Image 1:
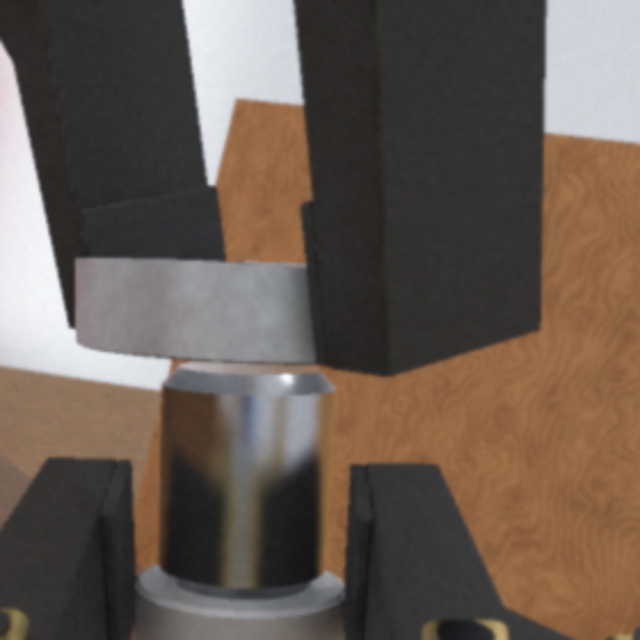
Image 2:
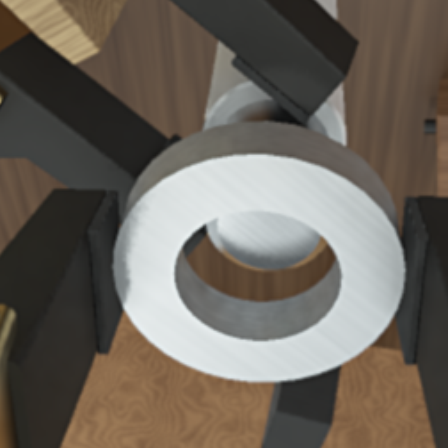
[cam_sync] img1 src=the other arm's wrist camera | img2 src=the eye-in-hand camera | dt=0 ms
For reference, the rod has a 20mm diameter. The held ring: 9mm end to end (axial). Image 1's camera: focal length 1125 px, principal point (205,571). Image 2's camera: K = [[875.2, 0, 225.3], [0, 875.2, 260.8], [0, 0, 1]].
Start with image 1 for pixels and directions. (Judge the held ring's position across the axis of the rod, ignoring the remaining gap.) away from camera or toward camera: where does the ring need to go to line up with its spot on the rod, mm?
away from camera, 0.7 mm

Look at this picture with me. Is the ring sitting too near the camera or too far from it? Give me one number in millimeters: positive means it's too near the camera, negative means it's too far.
+0.7 mm
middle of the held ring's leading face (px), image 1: (262,347)
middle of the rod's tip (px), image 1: (249,367)
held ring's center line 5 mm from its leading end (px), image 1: (264,302)
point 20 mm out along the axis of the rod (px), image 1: (256,182)
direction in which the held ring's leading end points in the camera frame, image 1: [-0.03, 0.96, 0.27]
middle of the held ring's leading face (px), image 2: (259,241)
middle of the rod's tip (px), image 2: (269,228)
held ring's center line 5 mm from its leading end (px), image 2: (258,262)
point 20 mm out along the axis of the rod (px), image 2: (264,315)
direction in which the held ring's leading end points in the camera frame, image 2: [0.07, -0.62, 0.78]
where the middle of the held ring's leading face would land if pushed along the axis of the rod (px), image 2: (260,232)
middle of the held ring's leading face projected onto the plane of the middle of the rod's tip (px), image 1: (261,368)
